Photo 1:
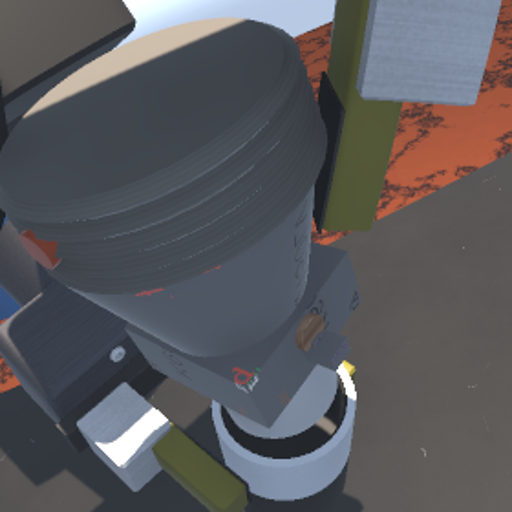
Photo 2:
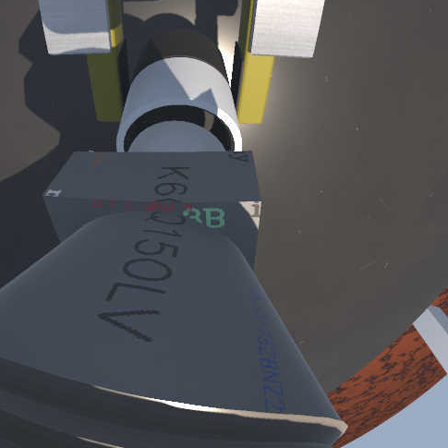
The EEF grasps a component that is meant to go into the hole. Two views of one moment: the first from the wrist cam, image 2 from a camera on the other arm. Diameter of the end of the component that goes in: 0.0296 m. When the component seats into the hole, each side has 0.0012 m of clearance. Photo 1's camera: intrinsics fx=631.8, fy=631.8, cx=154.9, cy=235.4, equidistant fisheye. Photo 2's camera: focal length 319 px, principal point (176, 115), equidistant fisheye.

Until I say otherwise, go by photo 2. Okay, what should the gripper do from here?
Swing the component's back end 6 deg to the right and 13 deg further from the camera, pivoting on its leading end. Then push it straight in.
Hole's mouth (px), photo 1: (283, 400)
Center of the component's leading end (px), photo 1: (282, 390)
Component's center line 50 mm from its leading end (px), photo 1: (216, 258)
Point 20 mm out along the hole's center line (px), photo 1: (280, 360)
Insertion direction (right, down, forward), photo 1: [0.20, 0.69, 0.70]
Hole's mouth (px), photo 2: (179, 150)
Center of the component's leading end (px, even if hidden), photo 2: (178, 164)
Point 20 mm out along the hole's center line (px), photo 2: (178, 202)
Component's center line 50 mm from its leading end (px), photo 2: (146, 316)
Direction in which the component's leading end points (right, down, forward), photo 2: [0.11, -0.40, 0.91]
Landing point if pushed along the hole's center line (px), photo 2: (178, 151)
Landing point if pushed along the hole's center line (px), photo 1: (283, 401)
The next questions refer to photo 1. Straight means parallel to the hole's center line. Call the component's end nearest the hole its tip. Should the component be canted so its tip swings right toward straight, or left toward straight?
Left
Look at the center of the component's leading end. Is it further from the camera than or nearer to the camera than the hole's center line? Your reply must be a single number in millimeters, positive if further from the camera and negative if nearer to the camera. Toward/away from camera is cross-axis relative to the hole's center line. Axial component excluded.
-0.3
